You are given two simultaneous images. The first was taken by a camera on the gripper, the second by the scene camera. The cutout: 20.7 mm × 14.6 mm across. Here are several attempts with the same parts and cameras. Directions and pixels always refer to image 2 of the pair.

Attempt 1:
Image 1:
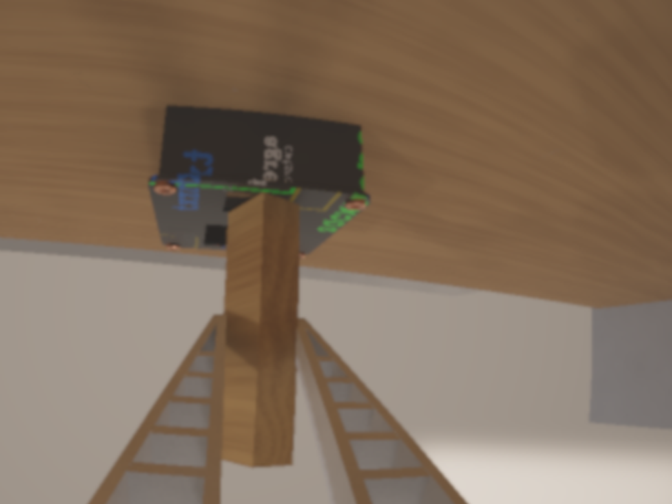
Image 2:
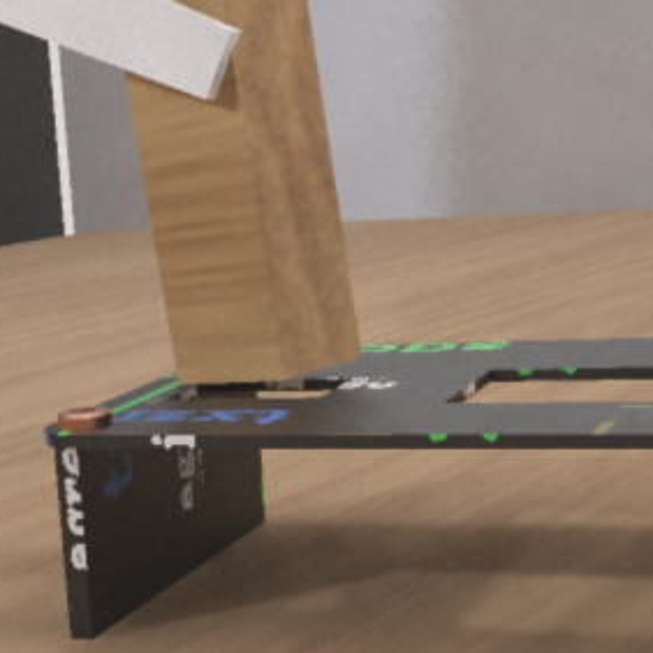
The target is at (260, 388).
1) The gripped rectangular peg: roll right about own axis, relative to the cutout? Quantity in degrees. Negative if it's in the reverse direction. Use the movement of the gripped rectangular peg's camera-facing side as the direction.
-26
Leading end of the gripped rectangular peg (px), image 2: (269, 371)
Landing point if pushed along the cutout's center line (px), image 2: (269, 381)

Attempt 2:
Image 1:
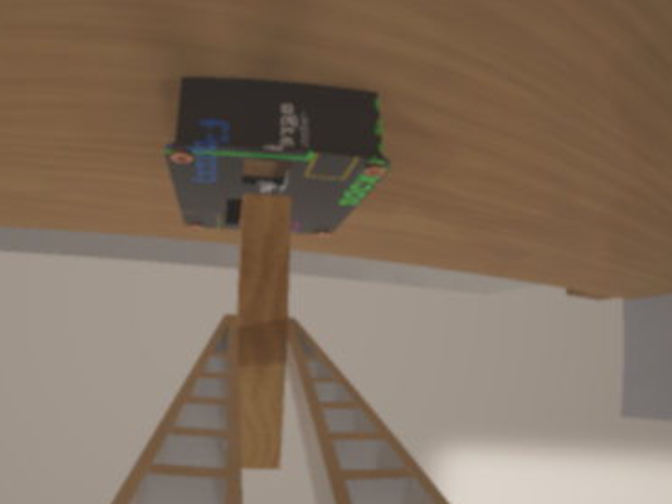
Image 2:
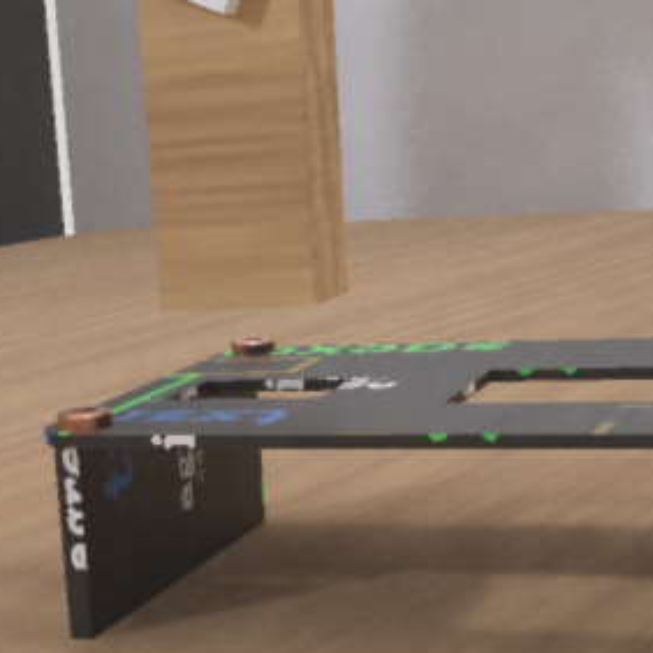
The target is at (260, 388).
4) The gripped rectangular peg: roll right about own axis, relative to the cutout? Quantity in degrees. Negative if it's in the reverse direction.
0
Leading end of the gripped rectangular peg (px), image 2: (255, 301)
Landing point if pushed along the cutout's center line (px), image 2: (260, 388)

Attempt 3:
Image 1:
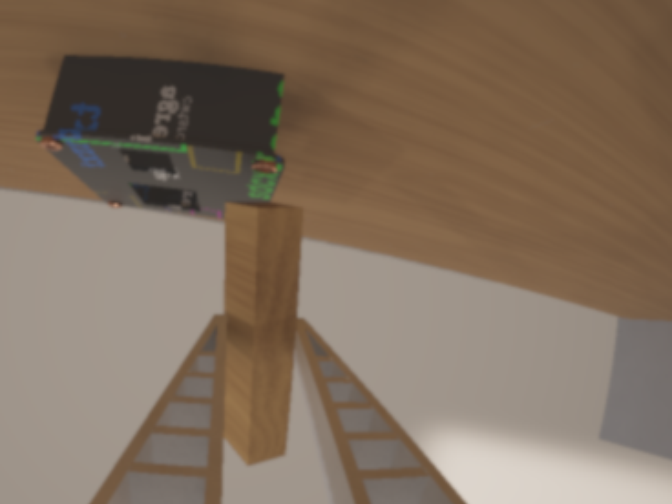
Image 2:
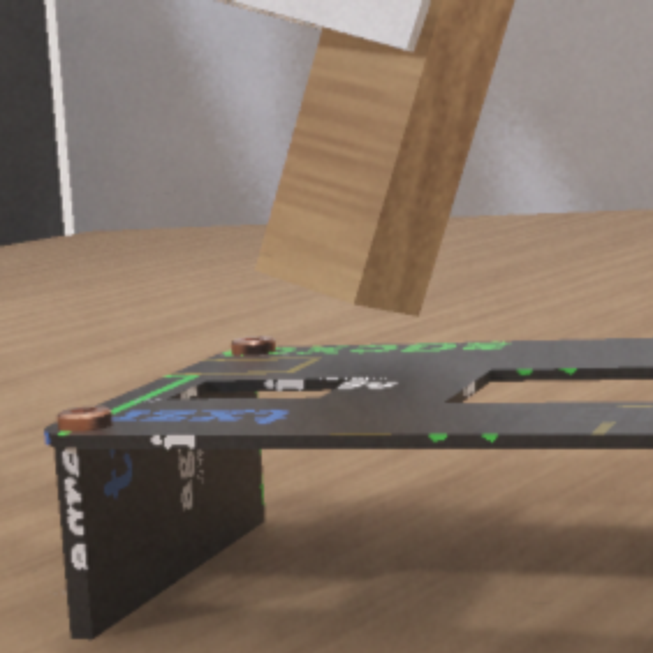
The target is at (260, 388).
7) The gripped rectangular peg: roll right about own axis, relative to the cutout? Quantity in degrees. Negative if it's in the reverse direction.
-26
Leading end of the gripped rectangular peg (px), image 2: (335, 293)
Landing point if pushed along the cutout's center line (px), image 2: (338, 348)

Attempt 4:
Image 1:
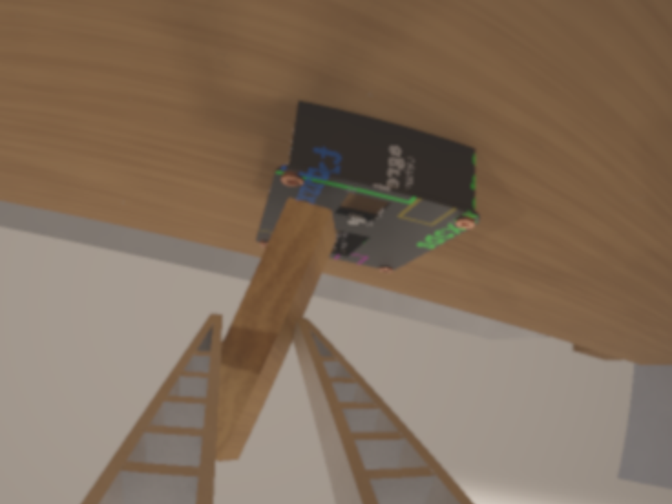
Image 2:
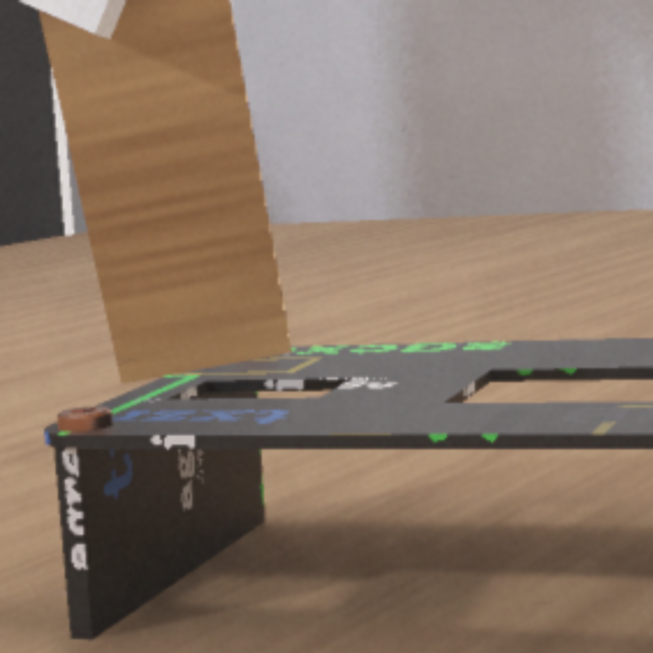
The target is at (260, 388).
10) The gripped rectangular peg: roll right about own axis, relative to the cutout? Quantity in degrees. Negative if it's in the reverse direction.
+20
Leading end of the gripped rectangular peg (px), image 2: (205, 347)
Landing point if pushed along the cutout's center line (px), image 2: (209, 410)

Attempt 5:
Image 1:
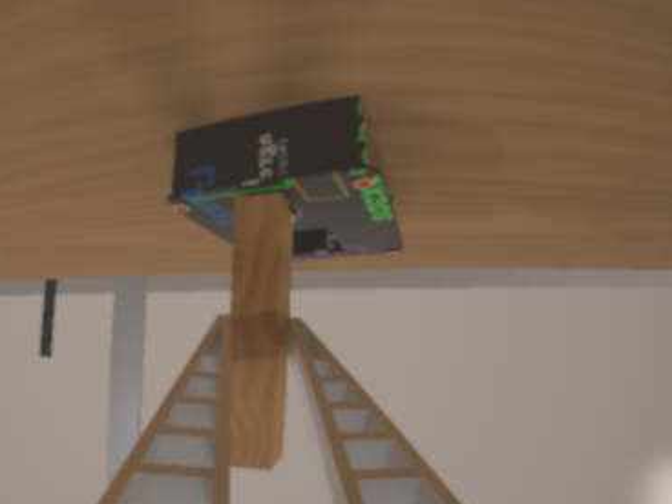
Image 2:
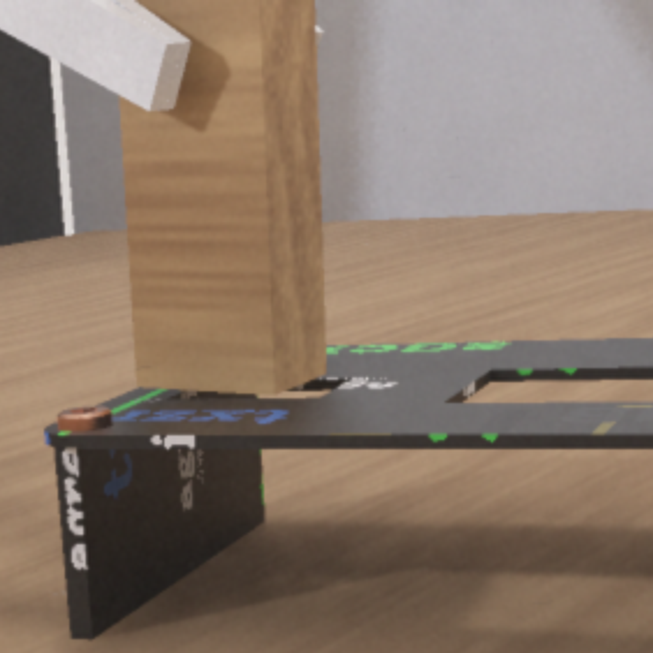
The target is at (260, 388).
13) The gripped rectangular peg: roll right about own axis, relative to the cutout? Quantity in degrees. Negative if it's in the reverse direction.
-9
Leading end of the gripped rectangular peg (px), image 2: (231, 380)
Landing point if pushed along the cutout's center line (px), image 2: (232, 389)
